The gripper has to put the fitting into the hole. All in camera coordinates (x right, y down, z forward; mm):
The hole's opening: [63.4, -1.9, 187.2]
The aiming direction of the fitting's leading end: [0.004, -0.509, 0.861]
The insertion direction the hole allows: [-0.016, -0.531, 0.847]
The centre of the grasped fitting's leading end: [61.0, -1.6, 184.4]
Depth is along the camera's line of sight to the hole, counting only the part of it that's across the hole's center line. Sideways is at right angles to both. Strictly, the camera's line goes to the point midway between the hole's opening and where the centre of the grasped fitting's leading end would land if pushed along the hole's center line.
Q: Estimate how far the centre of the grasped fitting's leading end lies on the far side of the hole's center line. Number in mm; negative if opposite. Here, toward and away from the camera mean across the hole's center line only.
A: -2.4
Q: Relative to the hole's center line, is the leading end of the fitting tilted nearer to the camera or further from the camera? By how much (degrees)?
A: Further, 2°
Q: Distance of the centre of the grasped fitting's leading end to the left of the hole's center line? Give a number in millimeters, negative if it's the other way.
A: 1.3
